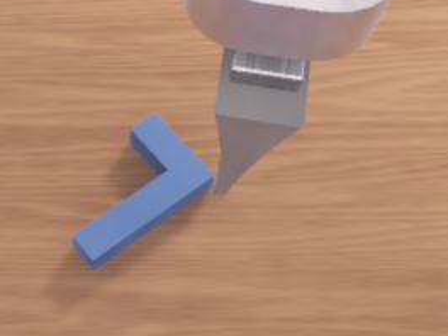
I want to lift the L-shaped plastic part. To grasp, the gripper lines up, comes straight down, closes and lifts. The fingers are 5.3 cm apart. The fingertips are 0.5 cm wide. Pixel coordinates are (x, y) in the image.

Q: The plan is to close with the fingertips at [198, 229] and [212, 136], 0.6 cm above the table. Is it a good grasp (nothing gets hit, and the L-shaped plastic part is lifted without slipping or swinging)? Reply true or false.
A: false
